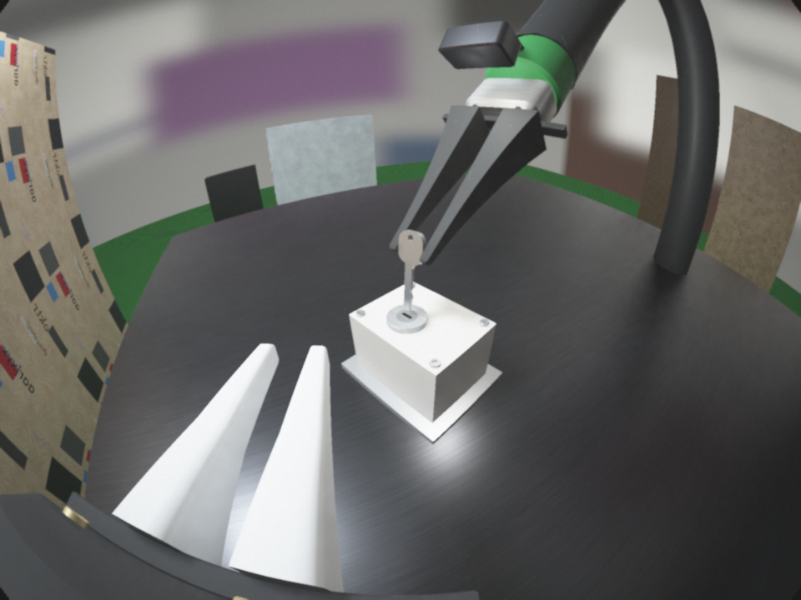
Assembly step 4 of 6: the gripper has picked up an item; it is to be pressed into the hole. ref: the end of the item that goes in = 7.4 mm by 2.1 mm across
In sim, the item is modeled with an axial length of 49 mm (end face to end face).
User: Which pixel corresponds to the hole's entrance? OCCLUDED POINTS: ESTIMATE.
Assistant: (407, 315)
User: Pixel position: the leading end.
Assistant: (408, 309)
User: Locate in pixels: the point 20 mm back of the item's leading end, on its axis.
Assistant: (410, 279)
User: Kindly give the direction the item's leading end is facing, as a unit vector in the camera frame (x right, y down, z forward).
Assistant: [-0.04, 0.91, 0.41]
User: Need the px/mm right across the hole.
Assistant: 1.6
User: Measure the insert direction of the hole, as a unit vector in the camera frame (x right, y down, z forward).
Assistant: [0.04, 0.82, 0.56]
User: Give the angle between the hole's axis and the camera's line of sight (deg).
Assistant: 53
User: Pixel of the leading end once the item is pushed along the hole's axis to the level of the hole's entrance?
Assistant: (408, 314)
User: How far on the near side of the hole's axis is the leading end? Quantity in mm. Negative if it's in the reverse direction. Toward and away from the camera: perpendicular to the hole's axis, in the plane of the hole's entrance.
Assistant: -1
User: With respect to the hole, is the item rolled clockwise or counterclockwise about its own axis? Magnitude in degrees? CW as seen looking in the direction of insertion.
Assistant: Can't tell exactly from this view: probably between 16° clockwise and 16° counterclockwise. I'd look again from closer, or from another side.
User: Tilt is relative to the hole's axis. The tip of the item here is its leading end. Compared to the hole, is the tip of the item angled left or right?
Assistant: Left.
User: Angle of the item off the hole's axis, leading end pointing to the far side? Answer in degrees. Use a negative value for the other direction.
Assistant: -10
